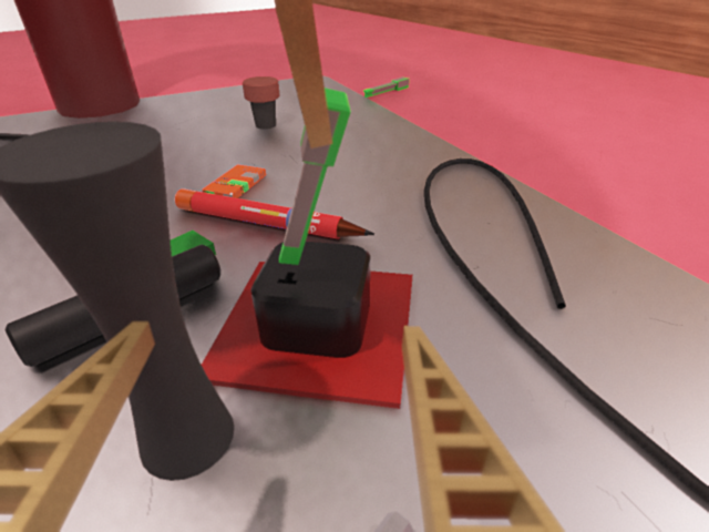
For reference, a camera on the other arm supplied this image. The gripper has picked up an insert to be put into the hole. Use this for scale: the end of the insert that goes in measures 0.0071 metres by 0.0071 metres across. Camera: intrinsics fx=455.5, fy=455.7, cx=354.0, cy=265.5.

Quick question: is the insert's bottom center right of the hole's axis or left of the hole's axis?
Right

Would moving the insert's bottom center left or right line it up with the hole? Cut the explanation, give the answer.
Left

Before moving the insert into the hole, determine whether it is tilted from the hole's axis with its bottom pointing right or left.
Left

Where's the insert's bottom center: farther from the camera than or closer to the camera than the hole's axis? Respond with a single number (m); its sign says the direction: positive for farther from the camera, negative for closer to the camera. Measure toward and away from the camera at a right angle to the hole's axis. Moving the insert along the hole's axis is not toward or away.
-0.0004

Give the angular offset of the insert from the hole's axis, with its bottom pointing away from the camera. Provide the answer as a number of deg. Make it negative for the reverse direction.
13

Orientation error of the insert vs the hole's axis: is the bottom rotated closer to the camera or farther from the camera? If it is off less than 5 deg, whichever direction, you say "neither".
Farther
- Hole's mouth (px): (289, 277)
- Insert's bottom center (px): (288, 257)
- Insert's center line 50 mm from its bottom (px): (319, 145)
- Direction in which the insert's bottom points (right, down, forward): [-0.29, 0.67, 0.68]
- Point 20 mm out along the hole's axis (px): (283, 234)
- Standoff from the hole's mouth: 0.0100 m
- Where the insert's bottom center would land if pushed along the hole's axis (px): (290, 278)
